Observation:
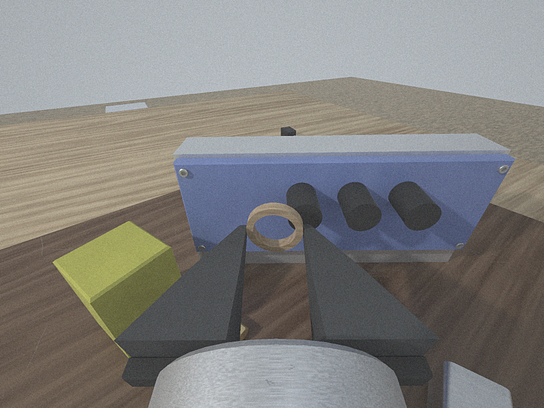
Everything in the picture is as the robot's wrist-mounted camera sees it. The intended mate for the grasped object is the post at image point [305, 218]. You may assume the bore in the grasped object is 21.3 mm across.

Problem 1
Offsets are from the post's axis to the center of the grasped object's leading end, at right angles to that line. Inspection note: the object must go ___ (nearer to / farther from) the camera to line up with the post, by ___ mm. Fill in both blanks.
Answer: Farther from, 2.9 mm

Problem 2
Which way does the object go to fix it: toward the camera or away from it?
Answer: Away from the camera, 2.9 mm.

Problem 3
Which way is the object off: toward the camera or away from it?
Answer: Toward the camera, 2.9 mm.

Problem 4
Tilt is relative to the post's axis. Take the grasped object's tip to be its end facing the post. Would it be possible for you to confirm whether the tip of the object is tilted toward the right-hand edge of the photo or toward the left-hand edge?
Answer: It is tilted toward the right-hand edge.

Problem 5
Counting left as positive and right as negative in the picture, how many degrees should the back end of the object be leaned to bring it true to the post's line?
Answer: -5°

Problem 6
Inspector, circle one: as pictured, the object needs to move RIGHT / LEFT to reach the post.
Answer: Right

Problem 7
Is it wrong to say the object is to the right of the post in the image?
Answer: Yes
